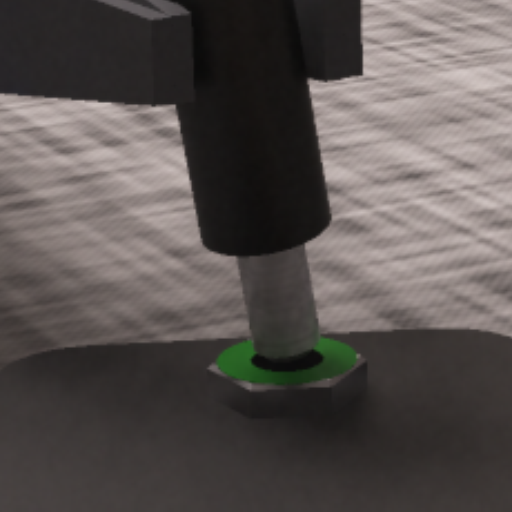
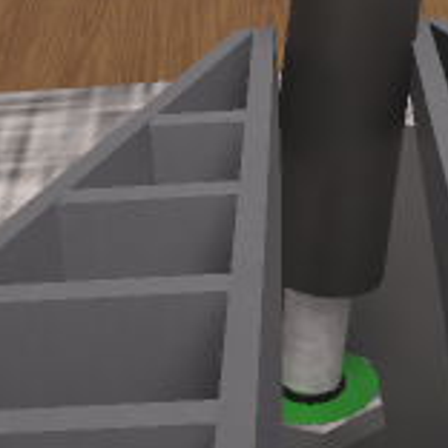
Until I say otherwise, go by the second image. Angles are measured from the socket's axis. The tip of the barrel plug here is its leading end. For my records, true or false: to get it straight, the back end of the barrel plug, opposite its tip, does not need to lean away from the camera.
True
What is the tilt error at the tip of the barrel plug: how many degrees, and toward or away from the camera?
2° toward the camera
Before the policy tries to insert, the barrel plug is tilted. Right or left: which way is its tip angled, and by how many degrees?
Left, 10 degrees
